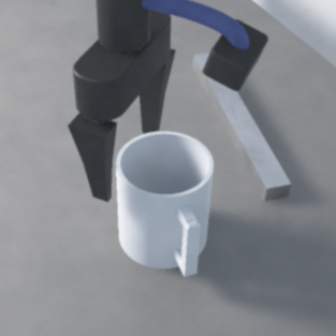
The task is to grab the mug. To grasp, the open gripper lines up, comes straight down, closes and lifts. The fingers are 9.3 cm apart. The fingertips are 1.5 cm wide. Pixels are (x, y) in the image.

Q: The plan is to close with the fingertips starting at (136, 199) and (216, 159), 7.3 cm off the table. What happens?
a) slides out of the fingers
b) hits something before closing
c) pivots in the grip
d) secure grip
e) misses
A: b
